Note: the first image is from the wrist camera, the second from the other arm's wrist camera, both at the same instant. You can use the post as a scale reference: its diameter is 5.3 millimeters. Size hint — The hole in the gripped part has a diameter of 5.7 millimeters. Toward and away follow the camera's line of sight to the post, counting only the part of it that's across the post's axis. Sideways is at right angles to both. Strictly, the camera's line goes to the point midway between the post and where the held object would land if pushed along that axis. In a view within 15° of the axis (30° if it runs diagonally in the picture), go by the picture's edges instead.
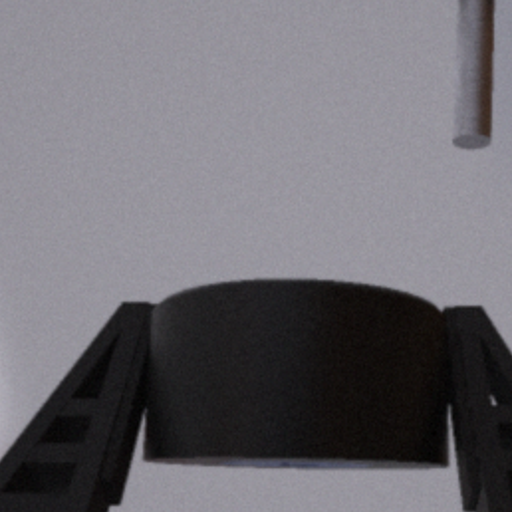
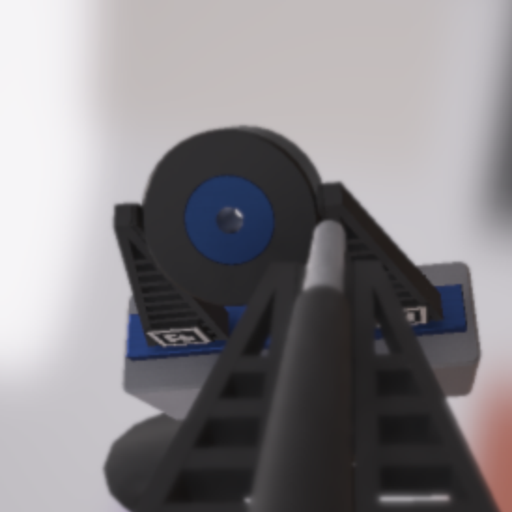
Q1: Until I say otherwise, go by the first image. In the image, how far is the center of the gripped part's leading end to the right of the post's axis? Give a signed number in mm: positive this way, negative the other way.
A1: -22
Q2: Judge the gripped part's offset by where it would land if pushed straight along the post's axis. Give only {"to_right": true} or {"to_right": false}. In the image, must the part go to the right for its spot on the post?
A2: {"to_right": true}
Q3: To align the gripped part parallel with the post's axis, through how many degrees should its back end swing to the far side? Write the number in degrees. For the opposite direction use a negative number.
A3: +3
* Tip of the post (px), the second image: (329, 235)
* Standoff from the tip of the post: 26 mm
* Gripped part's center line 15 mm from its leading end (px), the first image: (297, 430)
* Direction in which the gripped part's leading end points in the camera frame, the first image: [0.02, -0.97, 0.23]
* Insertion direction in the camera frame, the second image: [0.01, 0.26, -0.97]
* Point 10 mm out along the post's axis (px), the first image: (469, 211)
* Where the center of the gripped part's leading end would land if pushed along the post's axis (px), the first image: (312, 132)
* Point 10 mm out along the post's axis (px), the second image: (330, 223)
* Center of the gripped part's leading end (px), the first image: (300, 315)
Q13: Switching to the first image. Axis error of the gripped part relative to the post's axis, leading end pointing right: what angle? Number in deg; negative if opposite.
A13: -3
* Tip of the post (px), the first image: (471, 141)
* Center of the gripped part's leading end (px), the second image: (229, 220)
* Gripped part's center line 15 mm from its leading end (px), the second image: (243, 210)
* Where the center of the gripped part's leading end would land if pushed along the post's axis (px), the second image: (206, 250)
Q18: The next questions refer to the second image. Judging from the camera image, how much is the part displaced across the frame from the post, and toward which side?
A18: 19 mm toward the left
